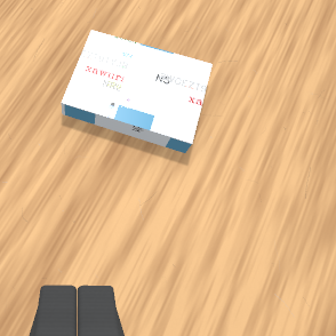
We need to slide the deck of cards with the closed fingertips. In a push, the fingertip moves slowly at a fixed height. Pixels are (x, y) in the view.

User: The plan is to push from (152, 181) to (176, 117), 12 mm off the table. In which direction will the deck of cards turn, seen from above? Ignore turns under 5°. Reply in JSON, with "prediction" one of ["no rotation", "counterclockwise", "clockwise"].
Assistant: {"prediction": "counterclockwise"}

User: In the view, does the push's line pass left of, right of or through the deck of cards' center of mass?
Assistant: Right of it

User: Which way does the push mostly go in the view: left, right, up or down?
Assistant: up
